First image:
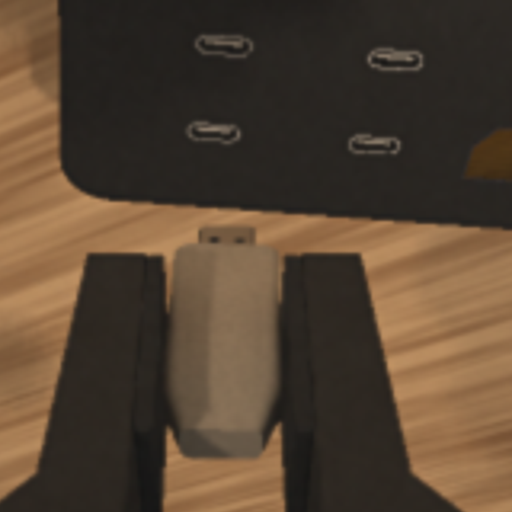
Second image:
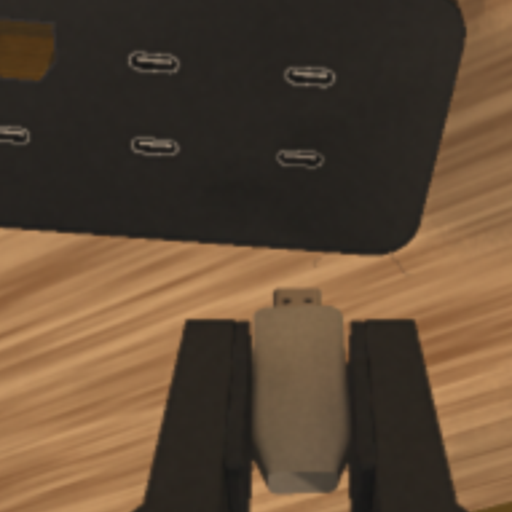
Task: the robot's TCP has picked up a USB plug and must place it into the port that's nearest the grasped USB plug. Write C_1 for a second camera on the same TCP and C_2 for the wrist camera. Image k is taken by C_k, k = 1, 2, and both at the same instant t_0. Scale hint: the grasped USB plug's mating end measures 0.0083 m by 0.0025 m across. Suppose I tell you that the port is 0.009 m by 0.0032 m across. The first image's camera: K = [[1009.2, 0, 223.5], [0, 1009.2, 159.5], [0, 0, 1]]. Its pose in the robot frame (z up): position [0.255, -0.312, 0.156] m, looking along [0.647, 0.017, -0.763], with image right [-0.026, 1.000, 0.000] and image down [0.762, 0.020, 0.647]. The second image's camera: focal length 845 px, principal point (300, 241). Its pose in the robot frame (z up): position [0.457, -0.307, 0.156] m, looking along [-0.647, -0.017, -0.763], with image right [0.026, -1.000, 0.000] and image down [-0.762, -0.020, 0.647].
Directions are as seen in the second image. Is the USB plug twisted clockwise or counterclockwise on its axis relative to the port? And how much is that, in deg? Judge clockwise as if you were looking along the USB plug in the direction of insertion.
counterclockwise, 6 deg

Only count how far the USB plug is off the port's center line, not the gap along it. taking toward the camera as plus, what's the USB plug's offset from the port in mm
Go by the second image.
+2.7 mm

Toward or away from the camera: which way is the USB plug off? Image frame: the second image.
Toward the camera

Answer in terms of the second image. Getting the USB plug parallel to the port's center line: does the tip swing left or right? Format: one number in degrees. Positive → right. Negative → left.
1
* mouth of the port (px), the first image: (224, 45)
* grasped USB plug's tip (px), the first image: (227, 230)
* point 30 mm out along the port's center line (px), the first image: (224, 155)
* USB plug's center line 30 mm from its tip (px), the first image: (222, 397)
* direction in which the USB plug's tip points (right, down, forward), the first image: [0.02, -0.62, 0.79]
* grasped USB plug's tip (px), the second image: (296, 291)
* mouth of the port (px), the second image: (300, 158)
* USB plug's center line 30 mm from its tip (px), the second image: (301, 441)
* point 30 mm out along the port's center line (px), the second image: (300, 251)
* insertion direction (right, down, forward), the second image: [0.00, -0.65, 0.76]
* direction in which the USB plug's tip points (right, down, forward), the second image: [-0.02, -0.68, 0.74]
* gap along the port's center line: 0.0437 m
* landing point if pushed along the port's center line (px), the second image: (297, 147)
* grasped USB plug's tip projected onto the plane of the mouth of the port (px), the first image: (227, 58)
